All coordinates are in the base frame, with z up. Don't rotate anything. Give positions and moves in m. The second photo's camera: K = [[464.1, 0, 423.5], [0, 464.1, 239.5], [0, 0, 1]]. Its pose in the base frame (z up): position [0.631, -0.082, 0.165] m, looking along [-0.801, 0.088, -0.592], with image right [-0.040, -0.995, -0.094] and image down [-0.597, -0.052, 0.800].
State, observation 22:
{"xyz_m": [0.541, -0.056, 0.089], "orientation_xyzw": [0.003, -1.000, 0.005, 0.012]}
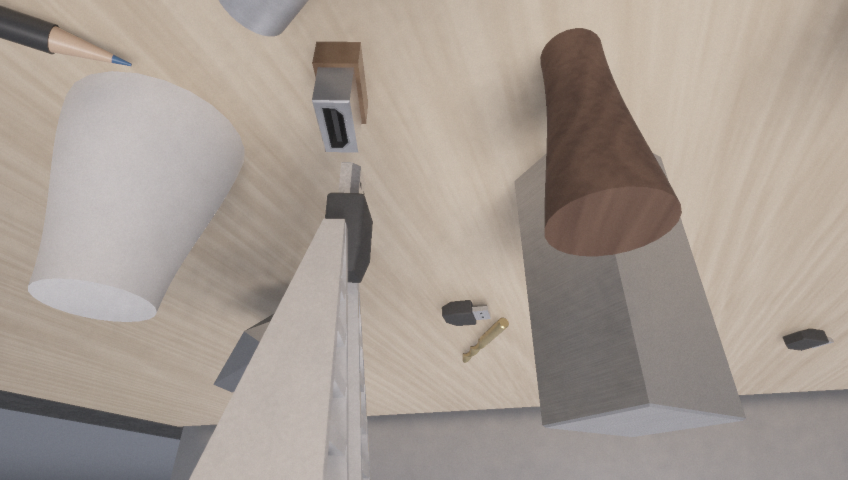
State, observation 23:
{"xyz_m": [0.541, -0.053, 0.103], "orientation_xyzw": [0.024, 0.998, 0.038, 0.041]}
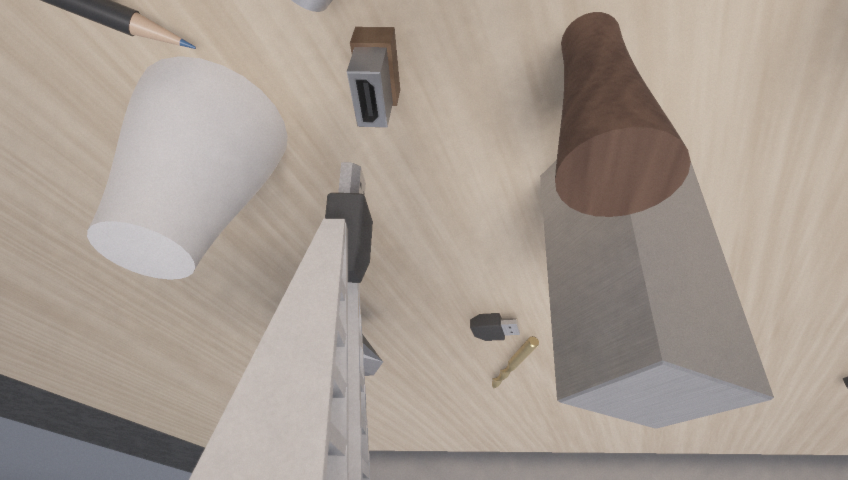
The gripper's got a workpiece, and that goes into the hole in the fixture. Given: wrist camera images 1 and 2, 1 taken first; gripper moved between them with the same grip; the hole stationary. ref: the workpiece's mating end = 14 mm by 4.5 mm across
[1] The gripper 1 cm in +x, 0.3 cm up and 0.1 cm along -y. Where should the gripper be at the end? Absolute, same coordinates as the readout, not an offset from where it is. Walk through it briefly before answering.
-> Now at [0.541, -0.053, 0.103]
Move by [0.010, -0.001, 0.003]
x: 0.541 + 0.010 = 0.551
y: -0.053 - 0.001 = -0.054
z: 0.103 + 0.003 = 0.106
Answer: [0.551, -0.054, 0.106]
